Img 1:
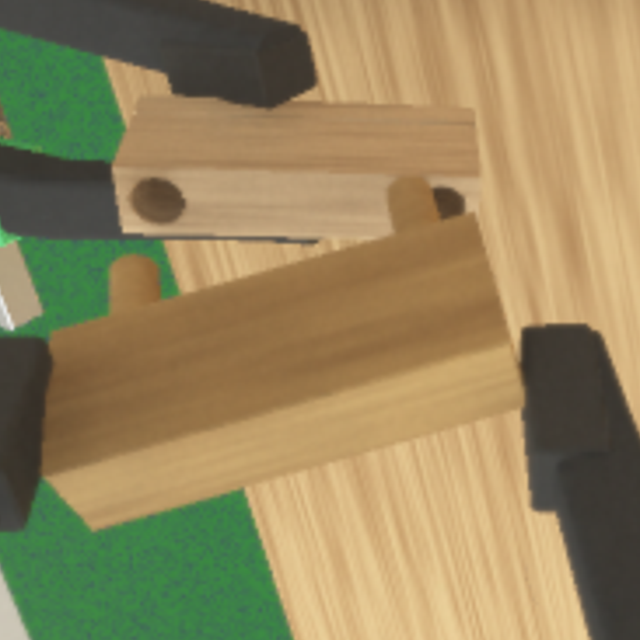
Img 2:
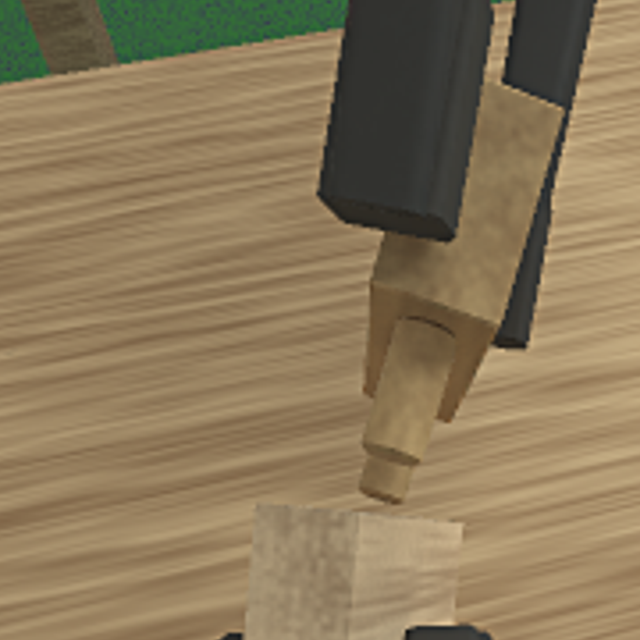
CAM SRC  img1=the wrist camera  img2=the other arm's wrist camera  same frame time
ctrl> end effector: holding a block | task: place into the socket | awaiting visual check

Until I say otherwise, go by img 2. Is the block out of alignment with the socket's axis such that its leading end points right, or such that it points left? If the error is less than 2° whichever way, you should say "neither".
Left
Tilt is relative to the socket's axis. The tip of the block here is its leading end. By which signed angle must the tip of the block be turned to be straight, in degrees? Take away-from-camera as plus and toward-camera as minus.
+6°
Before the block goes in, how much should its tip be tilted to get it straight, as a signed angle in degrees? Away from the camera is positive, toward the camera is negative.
+6°
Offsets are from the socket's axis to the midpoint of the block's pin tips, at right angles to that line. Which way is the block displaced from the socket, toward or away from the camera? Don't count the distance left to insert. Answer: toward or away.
toward
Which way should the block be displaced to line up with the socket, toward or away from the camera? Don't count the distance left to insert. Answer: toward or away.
away
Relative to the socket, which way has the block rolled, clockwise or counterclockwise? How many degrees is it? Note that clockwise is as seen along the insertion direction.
Counterclockwise, 16°
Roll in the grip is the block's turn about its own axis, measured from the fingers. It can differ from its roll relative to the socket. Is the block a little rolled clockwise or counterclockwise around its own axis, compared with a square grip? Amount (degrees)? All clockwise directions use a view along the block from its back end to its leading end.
Counterclockwise, 13°
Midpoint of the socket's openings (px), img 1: x=301, y=205
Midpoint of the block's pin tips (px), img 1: x=271, y=229
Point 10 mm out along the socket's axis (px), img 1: x=296, y=242
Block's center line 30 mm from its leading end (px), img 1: x=289, y=384
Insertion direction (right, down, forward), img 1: [-0.08, -0.63, 0.77]
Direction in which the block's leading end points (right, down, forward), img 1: [-0.22, -0.74, 0.64]
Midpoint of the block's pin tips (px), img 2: x=384, y=481
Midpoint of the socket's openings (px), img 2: x=377, y=514
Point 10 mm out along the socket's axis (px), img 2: x=384, y=437
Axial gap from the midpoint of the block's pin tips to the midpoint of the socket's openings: 4 mm
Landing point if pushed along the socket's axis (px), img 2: x=381, y=515
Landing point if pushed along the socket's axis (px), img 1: x=274, y=214
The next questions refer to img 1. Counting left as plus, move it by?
-4 mm
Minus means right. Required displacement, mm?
-4 mm
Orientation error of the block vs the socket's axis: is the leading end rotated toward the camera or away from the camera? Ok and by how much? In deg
Toward, 7°
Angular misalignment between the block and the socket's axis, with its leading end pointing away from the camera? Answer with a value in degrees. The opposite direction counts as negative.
-7
